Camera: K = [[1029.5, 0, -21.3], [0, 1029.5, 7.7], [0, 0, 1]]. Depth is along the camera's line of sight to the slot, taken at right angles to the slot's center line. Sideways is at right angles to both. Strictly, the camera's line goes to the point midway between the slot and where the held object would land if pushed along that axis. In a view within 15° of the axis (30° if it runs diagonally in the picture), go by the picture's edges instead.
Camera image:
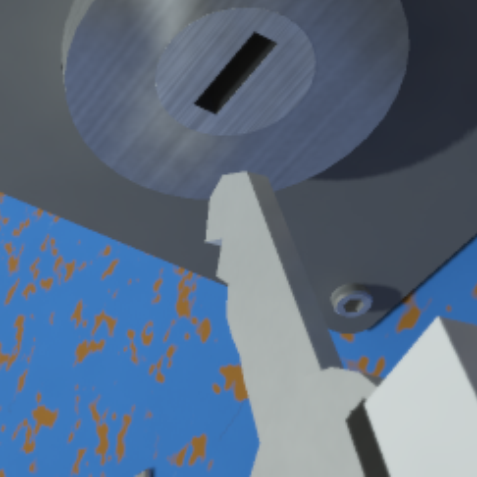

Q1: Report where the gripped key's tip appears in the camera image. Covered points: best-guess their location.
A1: (226, 189)

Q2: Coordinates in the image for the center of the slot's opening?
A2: (234, 73)

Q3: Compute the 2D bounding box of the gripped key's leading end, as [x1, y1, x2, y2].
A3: [209, 175, 242, 202]

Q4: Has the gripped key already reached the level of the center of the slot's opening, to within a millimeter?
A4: no

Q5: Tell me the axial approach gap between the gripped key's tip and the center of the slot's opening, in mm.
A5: 10.6 mm

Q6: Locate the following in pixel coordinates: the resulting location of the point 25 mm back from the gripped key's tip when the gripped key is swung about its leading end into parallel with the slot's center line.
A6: (302, 450)

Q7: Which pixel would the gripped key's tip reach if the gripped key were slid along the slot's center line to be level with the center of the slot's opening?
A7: (203, 112)

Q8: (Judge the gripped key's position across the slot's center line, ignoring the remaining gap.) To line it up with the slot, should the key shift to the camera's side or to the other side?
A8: the camera's side

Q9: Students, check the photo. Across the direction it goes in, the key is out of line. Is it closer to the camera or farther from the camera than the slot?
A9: Farther

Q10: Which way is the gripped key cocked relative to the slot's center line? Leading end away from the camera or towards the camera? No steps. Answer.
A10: away

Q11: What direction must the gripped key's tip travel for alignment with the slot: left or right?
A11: right

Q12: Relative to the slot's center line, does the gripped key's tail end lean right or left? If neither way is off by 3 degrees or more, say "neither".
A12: neither

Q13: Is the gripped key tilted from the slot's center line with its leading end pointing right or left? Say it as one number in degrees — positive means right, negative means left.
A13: -2

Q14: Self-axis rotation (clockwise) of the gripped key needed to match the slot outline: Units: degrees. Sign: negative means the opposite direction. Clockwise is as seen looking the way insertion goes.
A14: 11

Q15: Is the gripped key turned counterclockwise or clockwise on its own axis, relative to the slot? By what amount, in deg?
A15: counterclockwise, 11 degrees

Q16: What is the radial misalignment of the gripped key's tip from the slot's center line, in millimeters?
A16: 5.1 mm
